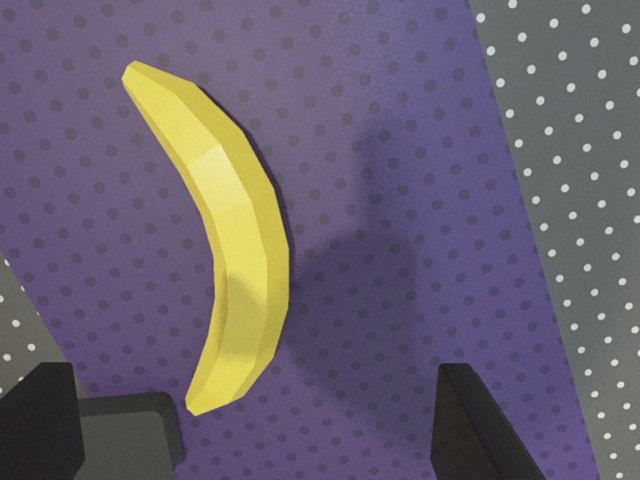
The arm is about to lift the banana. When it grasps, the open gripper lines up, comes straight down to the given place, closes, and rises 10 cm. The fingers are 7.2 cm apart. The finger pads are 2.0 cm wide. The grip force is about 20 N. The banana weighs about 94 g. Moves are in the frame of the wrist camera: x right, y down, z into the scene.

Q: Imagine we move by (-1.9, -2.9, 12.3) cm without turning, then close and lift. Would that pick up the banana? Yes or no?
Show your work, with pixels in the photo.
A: Open fingertips: (175, 253) and (328, 255)
Their height above the table: 0.2 cm
Way in: clear.
The fingers overlap it by 2.7 cm from their tips.
Width at the pads: 3.4 cm
Once gripped, the pads press on it about 5° from head-on.
Weight: about 94 g
Center of mass: (229, 254), 1.0 cm horizontally from the middle of where it's gripped
The pads can hold that.
Answer: Yes

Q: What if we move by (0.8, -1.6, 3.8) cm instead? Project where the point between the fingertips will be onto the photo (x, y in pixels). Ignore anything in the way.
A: (305, 307)
